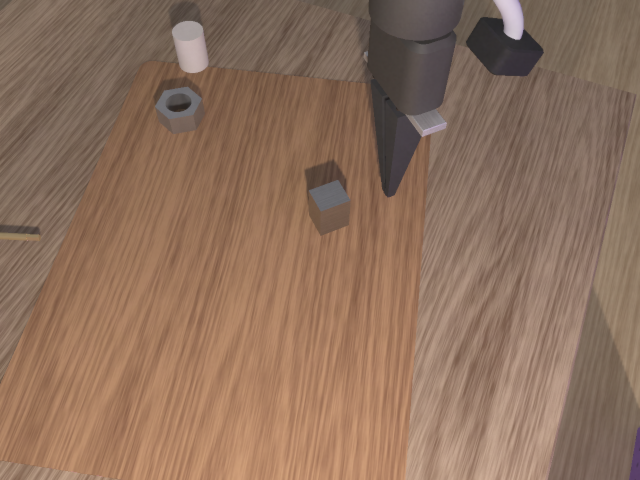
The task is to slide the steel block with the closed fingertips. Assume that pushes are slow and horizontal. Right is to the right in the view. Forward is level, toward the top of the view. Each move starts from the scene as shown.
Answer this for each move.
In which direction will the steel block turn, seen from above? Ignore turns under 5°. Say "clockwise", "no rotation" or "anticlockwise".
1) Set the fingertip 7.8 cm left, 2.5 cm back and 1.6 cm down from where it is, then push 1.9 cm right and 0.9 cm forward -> no rotation
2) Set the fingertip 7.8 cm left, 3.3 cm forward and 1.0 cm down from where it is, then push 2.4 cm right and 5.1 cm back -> anticlockwise
